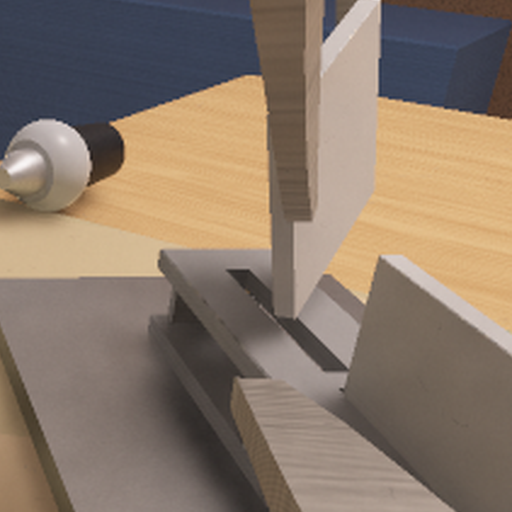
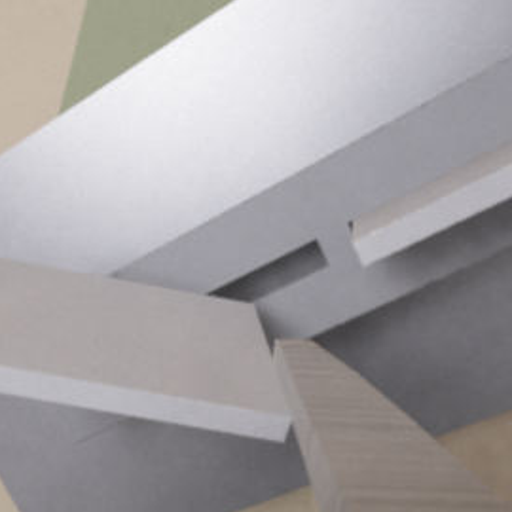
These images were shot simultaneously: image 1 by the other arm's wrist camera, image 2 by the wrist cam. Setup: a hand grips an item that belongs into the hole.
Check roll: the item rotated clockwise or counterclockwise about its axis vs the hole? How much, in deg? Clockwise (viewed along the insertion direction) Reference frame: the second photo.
Clockwise, 42°
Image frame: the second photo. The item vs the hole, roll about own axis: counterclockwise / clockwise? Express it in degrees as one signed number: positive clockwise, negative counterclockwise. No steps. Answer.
+42
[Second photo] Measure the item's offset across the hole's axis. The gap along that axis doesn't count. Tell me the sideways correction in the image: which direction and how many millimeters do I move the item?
Right, 12.9 mm
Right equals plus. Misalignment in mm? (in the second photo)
-12.9 mm
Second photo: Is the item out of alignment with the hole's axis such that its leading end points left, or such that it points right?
Left
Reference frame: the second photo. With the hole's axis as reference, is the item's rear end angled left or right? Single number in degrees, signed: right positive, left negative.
+15
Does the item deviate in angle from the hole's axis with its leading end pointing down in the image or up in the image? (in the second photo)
Up
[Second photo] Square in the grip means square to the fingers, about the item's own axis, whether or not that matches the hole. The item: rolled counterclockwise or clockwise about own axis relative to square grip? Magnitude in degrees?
Clockwise, 9°
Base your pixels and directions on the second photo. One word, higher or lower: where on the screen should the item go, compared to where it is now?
lower
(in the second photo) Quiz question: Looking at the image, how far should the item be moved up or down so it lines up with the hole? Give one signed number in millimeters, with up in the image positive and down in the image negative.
-5.2 mm
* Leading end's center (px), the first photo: (327, 249)
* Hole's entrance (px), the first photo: (282, 315)
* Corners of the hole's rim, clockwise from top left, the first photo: (225, 269), (248, 269), (352, 372), (323, 373)
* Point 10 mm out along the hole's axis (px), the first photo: (292, 267)
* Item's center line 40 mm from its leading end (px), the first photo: (327, 53)
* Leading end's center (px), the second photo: (122, 290)
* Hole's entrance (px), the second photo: (202, 311)
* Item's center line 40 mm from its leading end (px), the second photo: (118, 400)
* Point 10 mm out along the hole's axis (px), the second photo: (192, 323)
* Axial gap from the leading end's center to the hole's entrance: 10.2 mm
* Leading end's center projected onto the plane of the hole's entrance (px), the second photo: (136, 280)
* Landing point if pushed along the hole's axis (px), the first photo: (316, 297)
